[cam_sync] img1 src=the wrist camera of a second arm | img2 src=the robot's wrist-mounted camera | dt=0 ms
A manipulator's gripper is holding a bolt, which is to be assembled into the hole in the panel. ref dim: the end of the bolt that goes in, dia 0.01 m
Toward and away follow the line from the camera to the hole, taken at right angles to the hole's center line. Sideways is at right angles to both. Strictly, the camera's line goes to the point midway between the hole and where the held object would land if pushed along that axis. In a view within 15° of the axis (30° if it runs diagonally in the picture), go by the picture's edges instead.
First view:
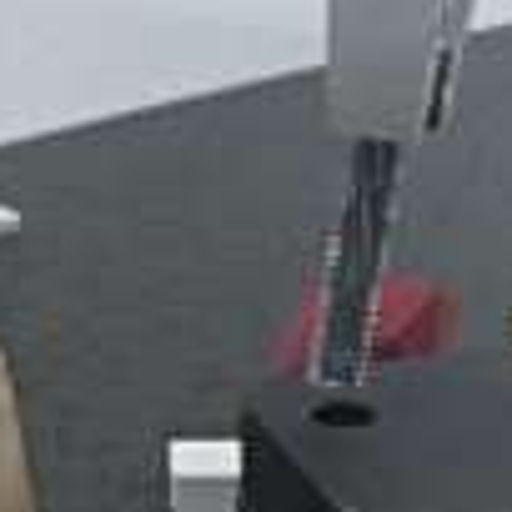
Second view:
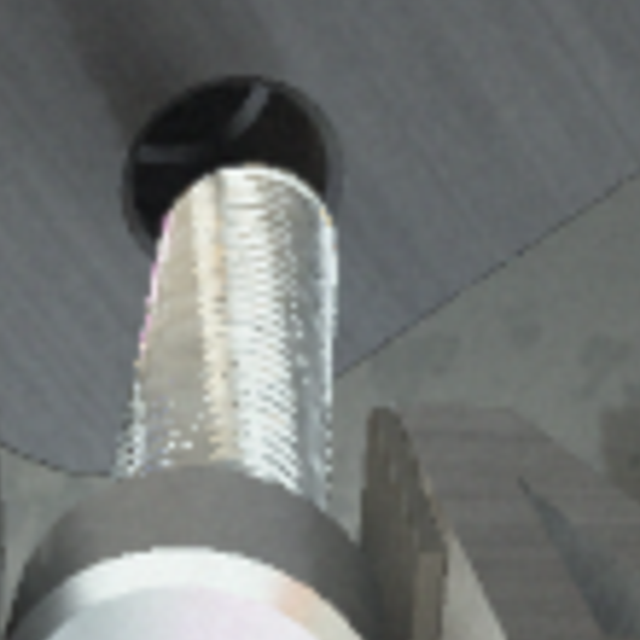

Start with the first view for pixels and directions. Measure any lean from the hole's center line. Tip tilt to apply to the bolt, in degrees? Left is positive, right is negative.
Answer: -7.7°
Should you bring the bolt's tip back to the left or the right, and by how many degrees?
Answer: The right, 7.7°
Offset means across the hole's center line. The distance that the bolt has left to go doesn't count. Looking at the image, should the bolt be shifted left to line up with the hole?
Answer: No
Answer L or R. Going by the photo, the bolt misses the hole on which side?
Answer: L
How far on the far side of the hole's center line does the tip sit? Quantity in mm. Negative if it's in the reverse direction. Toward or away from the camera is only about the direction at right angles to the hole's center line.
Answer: 0.4
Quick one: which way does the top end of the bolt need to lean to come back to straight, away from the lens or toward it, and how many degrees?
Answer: Toward the lens, 12.8°
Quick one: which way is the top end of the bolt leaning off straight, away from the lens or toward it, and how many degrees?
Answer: Away from the lens, 12.8°
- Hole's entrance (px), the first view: (342, 412)
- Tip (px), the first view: (334, 383)
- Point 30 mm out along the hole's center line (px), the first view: (351, 246)
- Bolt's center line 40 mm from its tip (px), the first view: (377, 154)
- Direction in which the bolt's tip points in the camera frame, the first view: [-0.18, 0.97, 0.16]
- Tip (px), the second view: (249, 247)
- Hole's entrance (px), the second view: (232, 183)
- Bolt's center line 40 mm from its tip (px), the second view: (211, 537)
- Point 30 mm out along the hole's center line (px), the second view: (353, 418)
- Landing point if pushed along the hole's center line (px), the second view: (231, 211)
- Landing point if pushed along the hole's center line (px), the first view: (332, 411)
